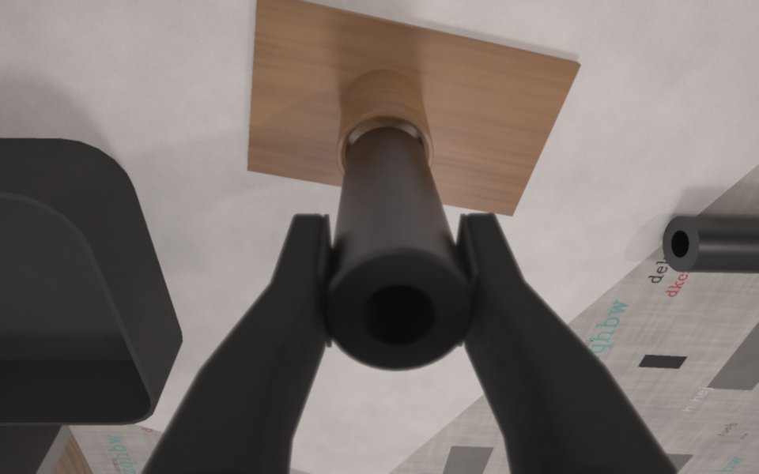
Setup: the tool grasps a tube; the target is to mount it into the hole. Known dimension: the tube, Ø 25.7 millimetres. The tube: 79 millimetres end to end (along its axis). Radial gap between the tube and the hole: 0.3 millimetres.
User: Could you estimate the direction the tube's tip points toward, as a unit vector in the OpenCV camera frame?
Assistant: [-0.01, -0.44, 0.90]
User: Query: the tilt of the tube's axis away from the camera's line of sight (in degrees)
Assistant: 19 degrees
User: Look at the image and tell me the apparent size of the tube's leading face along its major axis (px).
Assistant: 81 px
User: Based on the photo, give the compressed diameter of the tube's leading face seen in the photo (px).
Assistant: 77 px
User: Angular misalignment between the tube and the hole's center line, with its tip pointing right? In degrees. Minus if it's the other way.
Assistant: -1
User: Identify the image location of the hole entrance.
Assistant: [385, 157]
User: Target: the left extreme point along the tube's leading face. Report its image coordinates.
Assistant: [345, 169]
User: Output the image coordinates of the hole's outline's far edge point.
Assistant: [386, 191]
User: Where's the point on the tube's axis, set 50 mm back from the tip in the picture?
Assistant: [392, 238]
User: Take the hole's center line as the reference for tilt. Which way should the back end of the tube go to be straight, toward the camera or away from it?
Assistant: Away from the camera, by 10°.
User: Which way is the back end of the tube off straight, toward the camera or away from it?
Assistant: Toward the camera, by 10°.
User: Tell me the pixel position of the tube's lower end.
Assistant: [386, 166]
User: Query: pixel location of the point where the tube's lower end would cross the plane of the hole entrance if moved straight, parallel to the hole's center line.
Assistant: [385, 157]
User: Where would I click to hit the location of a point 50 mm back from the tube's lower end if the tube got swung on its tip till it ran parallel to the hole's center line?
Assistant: [391, 270]
